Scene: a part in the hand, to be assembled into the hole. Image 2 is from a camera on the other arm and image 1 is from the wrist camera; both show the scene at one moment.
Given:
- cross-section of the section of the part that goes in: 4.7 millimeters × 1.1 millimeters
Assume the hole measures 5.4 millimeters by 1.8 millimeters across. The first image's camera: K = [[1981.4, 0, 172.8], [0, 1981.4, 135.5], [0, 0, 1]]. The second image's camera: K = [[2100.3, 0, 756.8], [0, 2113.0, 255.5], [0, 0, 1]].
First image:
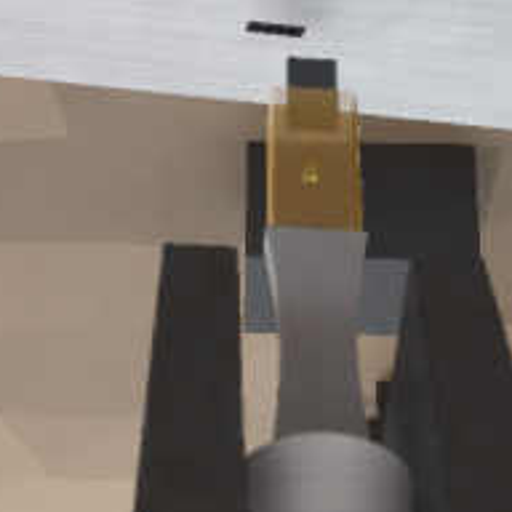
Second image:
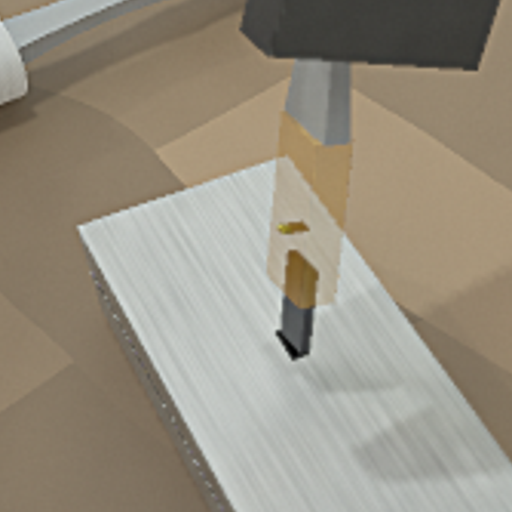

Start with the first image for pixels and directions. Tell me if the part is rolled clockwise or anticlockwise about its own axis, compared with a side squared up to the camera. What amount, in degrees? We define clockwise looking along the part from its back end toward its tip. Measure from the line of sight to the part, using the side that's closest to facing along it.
Clockwise, 7.0°
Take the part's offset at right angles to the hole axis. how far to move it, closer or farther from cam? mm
closer, 1.1 mm
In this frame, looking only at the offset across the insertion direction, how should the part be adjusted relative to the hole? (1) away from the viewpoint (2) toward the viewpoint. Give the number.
2
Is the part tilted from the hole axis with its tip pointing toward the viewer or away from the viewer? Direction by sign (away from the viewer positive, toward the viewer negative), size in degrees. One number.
+17.2
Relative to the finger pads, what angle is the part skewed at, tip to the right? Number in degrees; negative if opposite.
+1.2
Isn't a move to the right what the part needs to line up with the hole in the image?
No
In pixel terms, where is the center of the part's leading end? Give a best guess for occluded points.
(311, 62)
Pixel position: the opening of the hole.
(275, 29)
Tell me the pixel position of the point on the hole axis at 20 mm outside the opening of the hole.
(274, 215)
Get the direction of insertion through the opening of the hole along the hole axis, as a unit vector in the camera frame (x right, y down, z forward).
[0.03, -0.86, 0.51]
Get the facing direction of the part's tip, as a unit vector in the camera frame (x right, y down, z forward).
[0.04, -0.67, 0.74]
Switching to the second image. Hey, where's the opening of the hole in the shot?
(291, 343)
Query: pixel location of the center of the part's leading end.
(294, 341)
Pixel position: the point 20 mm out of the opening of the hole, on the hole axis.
(255, 184)
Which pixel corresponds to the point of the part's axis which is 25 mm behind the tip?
(318, 113)
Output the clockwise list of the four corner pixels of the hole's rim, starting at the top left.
(274, 332), (290, 326), (309, 354), (292, 360)
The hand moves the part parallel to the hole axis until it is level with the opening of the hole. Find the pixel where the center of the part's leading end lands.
(299, 363)
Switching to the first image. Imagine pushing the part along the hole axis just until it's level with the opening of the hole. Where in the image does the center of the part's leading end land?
(311, 36)
